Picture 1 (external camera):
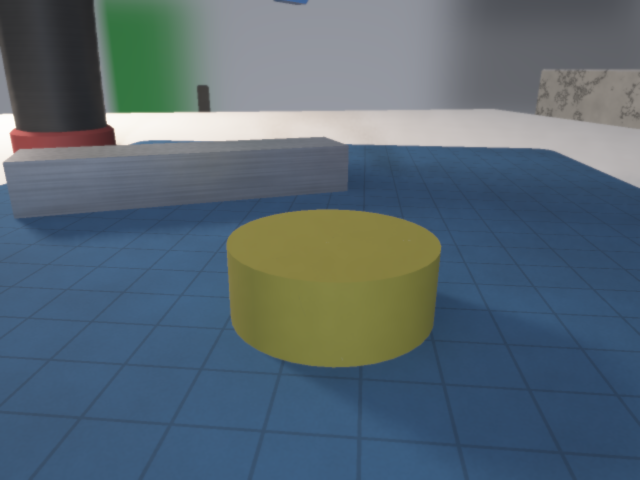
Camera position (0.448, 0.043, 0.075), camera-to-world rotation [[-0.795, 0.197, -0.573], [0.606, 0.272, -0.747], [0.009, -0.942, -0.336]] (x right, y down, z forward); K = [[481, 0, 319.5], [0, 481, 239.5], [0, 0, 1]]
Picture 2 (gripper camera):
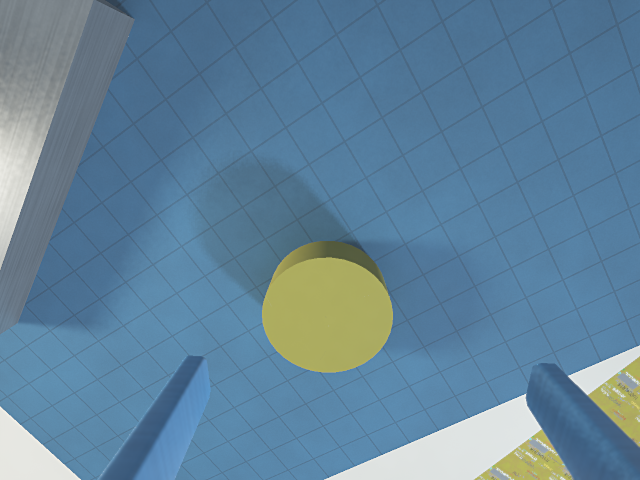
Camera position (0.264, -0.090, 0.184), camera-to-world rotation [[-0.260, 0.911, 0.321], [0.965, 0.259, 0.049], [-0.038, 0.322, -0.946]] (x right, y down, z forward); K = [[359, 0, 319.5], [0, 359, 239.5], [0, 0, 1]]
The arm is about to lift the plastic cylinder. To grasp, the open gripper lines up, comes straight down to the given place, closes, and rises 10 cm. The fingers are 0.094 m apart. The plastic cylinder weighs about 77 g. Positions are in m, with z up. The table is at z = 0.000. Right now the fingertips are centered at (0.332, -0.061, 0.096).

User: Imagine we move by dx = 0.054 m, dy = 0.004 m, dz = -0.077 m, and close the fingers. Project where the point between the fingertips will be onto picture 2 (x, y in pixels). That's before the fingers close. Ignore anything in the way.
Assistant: (331, 361)

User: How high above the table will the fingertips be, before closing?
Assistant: 0.020 m

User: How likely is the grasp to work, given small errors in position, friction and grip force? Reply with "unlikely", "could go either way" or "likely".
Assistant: unlikely
